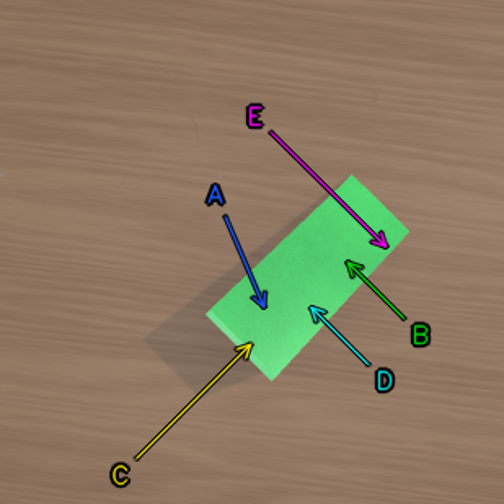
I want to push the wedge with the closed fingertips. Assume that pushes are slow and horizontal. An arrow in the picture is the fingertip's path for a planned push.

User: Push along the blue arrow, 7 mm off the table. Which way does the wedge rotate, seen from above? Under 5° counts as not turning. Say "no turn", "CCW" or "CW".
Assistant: CCW
